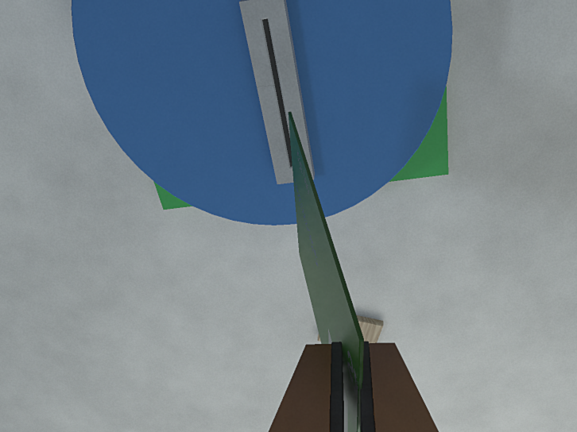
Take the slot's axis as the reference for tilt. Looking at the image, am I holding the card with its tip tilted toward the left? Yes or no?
Yes
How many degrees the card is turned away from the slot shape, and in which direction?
6° clockwise
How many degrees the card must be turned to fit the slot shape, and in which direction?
6° counterclockwise
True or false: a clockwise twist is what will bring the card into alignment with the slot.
False
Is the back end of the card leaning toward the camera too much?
No
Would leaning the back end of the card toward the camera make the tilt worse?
No
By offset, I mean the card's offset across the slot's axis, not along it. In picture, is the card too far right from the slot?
Yes
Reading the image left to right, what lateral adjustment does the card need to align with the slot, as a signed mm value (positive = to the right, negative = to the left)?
-13.1 mm
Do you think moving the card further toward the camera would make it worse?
No
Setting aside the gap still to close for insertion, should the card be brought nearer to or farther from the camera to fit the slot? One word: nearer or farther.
nearer
